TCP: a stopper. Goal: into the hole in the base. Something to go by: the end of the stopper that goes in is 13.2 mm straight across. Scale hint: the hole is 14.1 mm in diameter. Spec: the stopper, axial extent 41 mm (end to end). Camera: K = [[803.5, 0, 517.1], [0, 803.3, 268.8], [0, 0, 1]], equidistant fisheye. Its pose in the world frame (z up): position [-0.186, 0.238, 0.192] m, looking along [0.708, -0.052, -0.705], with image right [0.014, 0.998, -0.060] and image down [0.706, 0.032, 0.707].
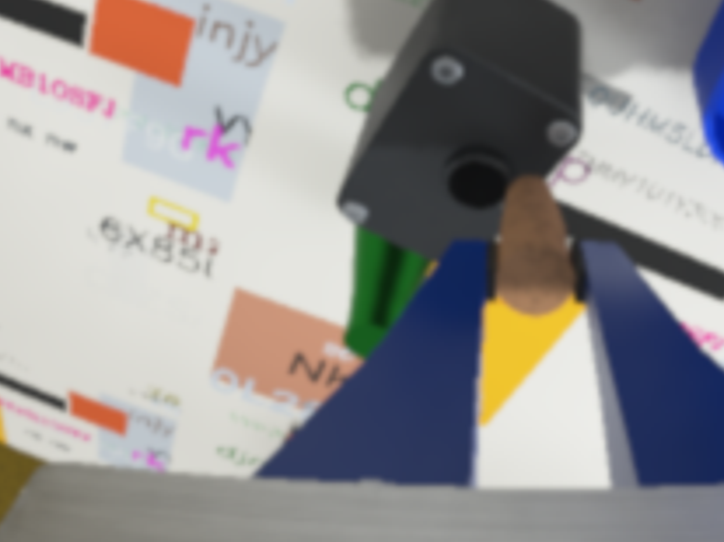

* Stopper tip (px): x=530, y=197
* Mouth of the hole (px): x=477, y=185
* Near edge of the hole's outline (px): x=479, y=161
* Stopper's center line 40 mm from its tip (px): x=535, y=278
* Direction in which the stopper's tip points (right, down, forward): [-0.01, -0.44, 0.90]
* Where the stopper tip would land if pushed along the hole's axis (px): x=530, y=189
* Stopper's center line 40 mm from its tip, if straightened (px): x=519, y=333
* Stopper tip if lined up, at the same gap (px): x=476, y=193
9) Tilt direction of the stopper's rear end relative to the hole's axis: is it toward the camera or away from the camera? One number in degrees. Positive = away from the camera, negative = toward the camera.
-19
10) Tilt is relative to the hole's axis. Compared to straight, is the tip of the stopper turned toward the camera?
No
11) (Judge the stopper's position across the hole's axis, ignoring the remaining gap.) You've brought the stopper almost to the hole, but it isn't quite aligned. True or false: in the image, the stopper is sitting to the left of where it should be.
False
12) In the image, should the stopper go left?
Yes
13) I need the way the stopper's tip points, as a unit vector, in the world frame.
[0.32, -0.07, -0.94]
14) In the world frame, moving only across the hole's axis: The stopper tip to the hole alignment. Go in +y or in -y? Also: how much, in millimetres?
-y, 12.1 mm
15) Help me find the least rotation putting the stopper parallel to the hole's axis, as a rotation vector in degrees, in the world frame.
[4, 19, 0]
